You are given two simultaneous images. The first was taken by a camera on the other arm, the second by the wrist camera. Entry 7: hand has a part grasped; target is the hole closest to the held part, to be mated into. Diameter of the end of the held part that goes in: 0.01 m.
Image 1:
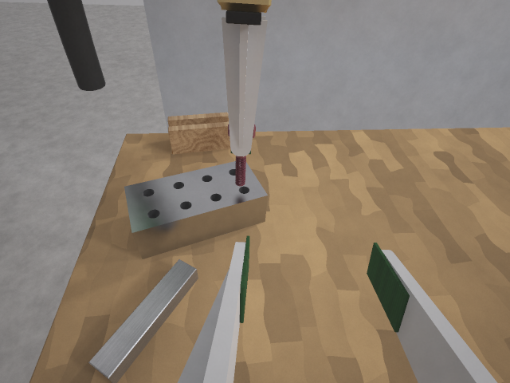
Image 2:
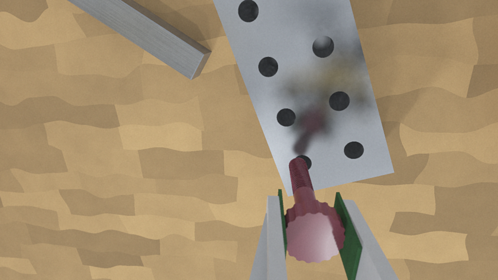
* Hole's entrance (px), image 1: (244, 190)
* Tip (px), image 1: (240, 183)
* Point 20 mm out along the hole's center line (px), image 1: (244, 175)
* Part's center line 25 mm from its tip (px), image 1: (240, 161)
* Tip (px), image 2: (297, 165)
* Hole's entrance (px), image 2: (302, 163)
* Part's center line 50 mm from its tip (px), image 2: (310, 222)
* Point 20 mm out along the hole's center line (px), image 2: (301, 179)
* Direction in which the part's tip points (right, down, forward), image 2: [0.04, -0.39, 0.92]
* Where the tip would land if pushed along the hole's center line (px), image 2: (298, 156)
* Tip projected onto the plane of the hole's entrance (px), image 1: (240, 191)
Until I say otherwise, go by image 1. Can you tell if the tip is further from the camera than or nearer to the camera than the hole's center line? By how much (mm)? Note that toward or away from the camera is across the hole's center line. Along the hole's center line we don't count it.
Nearer, 2.7 mm
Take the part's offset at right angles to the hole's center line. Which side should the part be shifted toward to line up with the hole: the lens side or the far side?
the far side
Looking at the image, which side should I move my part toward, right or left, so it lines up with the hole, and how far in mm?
Right, 4.0 mm
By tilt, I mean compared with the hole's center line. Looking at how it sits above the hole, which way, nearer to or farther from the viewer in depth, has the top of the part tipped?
Away from the viewer
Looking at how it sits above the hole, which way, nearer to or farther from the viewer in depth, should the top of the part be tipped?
Toward the viewer
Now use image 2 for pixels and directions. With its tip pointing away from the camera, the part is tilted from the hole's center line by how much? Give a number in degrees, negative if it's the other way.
-1
